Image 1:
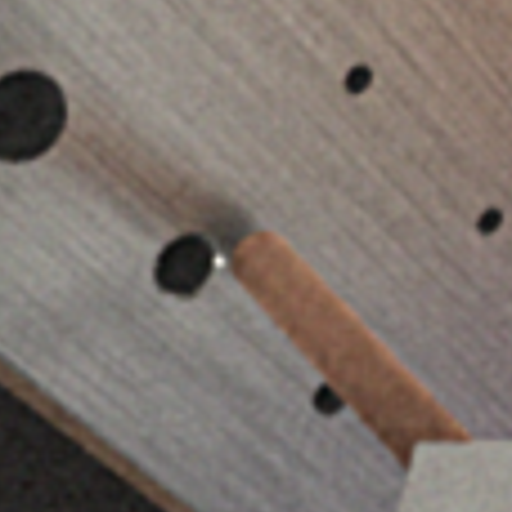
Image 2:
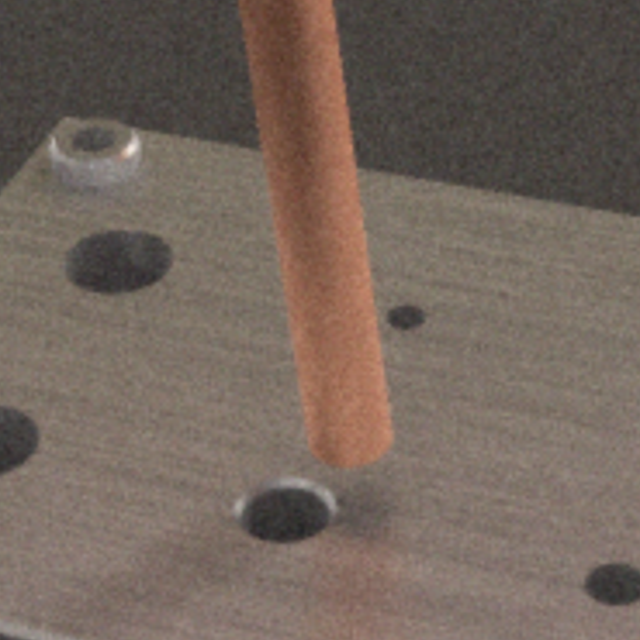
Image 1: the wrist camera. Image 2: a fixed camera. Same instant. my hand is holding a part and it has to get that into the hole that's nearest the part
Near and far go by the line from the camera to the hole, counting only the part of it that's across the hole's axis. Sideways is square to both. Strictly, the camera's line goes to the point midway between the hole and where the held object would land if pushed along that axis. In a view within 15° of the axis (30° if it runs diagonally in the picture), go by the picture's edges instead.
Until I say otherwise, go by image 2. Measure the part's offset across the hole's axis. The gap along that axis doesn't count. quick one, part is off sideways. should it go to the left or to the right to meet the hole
to the left
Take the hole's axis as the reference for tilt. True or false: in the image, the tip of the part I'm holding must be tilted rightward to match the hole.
False
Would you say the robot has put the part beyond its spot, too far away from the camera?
Yes
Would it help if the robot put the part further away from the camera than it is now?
No
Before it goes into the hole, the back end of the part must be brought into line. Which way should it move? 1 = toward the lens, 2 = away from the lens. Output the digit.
2
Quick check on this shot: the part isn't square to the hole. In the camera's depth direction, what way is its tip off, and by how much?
Away from the camera, 4°
